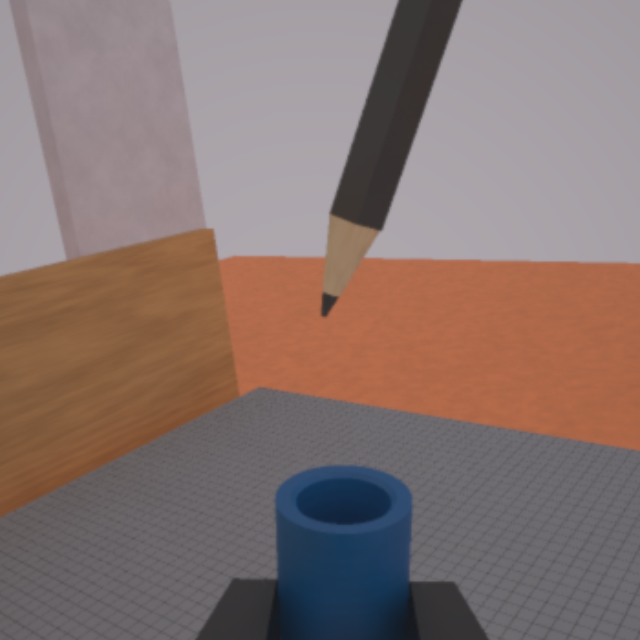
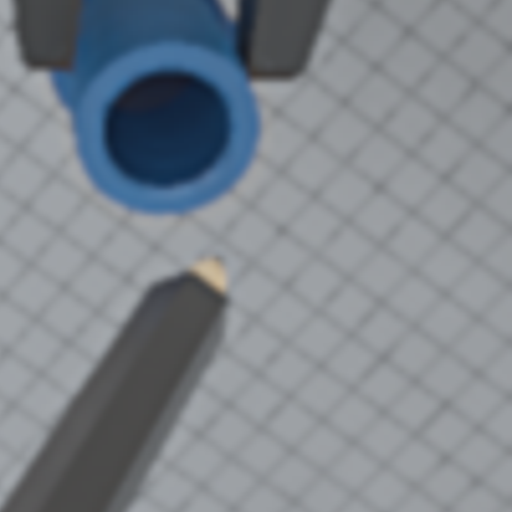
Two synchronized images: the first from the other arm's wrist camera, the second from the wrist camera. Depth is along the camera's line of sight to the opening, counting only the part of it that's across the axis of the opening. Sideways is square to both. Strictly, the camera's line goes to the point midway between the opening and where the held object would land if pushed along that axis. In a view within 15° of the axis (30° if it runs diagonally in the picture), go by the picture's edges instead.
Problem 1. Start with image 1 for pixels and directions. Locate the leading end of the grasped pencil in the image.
[323, 316]
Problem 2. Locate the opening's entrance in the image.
[343, 496]
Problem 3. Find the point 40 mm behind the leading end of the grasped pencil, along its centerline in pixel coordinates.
[424, 15]
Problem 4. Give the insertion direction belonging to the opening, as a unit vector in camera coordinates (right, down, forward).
[0.01, 0.95, 0.33]
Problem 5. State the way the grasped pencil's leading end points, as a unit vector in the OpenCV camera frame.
[-0.31, 0.90, 0.30]
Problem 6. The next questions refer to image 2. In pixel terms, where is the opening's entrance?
[167, 131]
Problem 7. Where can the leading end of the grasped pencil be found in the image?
[218, 259]
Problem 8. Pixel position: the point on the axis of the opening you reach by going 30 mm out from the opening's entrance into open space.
[199, 224]
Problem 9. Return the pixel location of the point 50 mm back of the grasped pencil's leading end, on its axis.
[87, 474]
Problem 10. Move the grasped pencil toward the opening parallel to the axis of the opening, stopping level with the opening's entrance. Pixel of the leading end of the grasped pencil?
[189, 177]
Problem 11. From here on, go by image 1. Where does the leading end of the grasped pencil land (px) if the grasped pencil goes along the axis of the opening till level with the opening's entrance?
[324, 479]
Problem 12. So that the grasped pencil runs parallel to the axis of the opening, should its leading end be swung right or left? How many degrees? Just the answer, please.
right, 18°
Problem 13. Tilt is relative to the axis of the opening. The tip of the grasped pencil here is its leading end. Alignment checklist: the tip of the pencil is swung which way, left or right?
left
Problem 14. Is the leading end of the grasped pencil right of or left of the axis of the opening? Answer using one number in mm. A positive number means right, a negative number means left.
-2.8
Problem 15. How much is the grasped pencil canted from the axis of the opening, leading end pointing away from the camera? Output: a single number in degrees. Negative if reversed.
-1
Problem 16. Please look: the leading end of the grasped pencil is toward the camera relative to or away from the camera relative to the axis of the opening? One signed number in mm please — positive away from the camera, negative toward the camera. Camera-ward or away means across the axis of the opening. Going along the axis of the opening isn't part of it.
5.2
